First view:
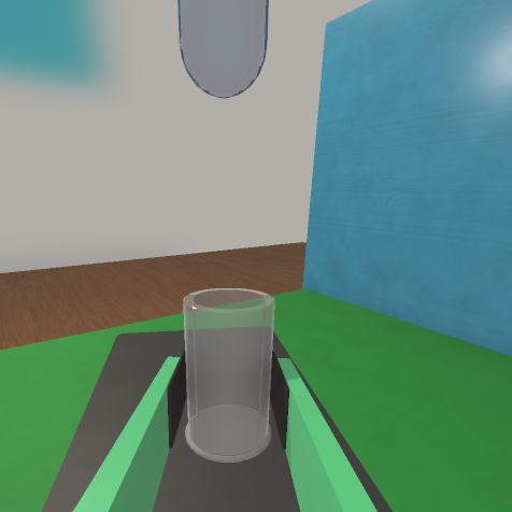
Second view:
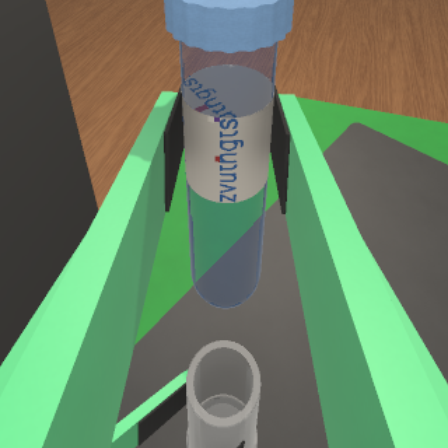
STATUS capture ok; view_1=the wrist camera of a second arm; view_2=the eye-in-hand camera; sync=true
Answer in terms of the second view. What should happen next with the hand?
Shift the grasped vial 3 mm nearer to the camera. Then guide it straight in.
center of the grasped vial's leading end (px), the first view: (223, 95)
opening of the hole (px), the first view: (229, 298)
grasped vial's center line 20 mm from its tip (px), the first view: (223, 17)
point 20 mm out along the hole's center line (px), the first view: (229, 245)
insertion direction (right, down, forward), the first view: [-0.01, 0.94, 0.33]
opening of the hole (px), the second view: (223, 380)
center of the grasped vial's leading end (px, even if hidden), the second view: (225, 288)
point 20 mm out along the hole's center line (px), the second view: (224, 357)
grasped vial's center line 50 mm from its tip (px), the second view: (226, 200)
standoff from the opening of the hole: 67 mm
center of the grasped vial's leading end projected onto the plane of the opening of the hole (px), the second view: (223, 373)
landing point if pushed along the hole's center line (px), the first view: (223, 297)
